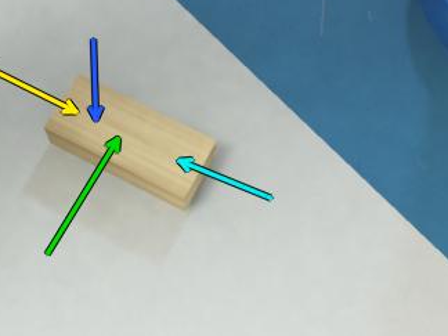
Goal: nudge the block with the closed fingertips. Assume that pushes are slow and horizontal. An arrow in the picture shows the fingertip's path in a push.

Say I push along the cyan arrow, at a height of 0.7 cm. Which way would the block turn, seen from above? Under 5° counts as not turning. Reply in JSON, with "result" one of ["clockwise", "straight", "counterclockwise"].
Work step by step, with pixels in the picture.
The push goes from [270, 197] to [179, 160].
In the picture, it goes mostly left.
The center of mass is at [131, 141].
The push's line passes through the center of mass.
Pushing left, through the center of mass, slides it with almost no turn.
Answer: {"result": "straight"}
